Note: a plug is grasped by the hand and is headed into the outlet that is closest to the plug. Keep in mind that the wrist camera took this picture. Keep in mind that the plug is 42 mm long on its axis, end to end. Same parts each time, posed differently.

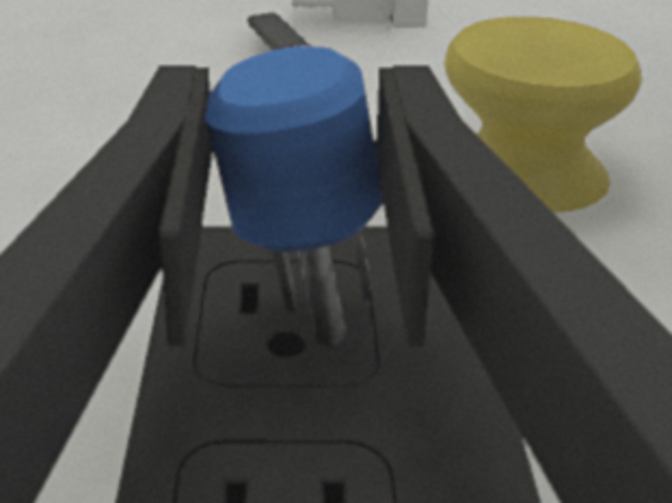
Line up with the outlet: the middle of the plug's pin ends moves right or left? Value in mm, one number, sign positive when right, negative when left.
-7.0
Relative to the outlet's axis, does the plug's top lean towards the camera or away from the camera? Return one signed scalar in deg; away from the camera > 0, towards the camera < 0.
3
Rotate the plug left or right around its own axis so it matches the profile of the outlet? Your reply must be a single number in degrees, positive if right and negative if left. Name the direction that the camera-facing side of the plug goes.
0
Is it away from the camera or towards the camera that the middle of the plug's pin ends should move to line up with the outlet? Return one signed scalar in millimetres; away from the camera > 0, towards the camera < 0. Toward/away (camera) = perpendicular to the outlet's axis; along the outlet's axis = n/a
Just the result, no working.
2.7

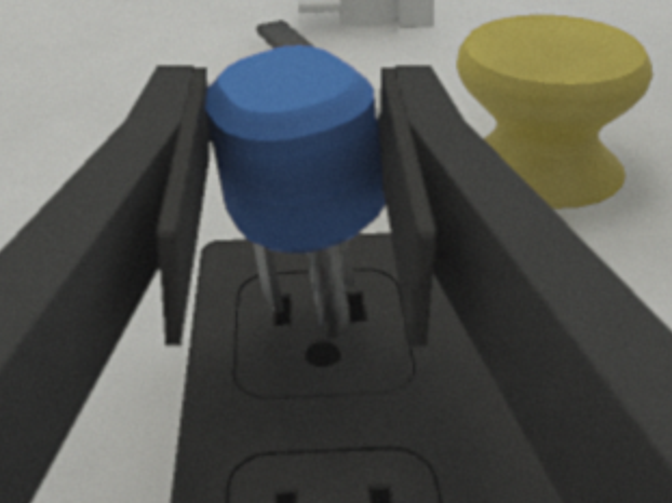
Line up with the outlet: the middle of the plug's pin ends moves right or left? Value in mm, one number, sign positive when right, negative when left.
0.0
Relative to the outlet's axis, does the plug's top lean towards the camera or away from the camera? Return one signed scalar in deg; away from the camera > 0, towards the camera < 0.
0
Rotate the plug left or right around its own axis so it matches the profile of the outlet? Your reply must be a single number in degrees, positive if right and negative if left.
-20
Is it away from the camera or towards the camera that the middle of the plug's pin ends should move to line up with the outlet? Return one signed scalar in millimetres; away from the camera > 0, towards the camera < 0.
2.2
